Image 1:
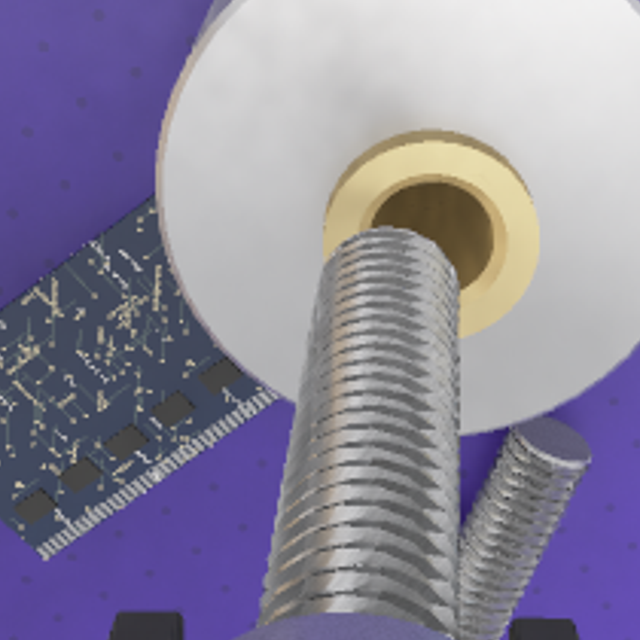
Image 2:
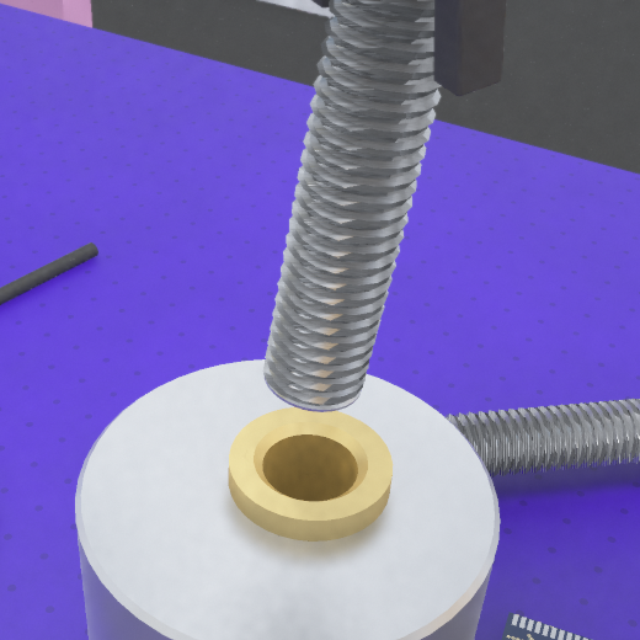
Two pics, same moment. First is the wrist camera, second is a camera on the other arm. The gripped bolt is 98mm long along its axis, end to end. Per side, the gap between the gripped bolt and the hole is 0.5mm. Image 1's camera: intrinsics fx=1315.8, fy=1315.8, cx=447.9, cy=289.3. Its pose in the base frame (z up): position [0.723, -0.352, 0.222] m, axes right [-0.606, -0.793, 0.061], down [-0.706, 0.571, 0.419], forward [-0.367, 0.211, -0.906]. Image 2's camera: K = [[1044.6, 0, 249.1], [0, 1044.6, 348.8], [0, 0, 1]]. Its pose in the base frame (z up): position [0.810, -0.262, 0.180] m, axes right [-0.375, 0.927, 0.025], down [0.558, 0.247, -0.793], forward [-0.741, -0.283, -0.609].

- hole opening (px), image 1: (432,245)
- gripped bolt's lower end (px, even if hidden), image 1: (388,286)
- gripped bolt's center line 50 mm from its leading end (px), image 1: (369,516)
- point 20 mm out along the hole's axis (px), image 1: (438,297)
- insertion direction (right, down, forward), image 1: [-0.06, -0.42, 0.91]
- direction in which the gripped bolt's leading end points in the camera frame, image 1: [0.00, -0.50, 0.87]
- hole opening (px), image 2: (310,460)
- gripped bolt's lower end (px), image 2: (312,380)
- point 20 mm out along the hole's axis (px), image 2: (316,389)
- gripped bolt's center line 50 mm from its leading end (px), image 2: (364,147)
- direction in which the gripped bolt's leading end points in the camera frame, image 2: [-0.13, 0.78, 0.61]
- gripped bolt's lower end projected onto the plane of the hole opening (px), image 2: (303,492)
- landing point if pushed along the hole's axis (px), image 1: (385,207)
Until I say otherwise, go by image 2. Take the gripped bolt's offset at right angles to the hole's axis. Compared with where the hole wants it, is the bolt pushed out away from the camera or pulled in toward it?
Pulled in
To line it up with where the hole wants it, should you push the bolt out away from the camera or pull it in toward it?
Push out
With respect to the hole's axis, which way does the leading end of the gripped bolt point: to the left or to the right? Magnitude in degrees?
left, 6°
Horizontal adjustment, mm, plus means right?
1 mm
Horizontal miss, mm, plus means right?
-1 mm
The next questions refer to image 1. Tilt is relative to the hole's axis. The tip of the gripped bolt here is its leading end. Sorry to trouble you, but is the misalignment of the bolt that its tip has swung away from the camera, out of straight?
No
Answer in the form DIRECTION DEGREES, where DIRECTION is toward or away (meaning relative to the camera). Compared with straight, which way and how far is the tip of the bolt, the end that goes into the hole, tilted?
toward 5
